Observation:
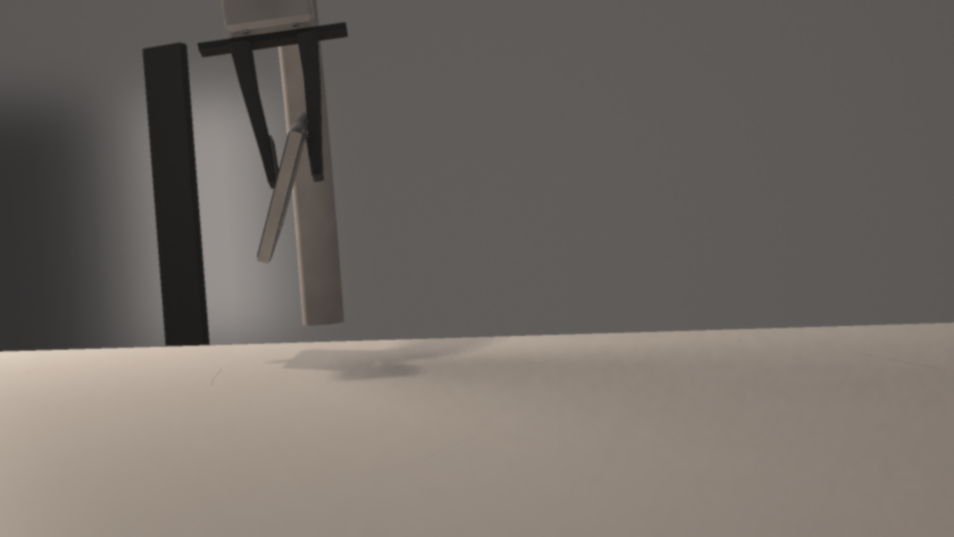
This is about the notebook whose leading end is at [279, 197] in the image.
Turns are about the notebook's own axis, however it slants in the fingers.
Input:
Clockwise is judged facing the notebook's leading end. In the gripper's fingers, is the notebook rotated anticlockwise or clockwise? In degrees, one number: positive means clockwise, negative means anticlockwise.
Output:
+24

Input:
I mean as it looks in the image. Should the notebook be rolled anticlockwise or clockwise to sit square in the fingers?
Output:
Anticlockwise

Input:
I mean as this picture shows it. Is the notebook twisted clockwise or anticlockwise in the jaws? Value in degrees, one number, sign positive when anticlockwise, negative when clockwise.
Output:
-24
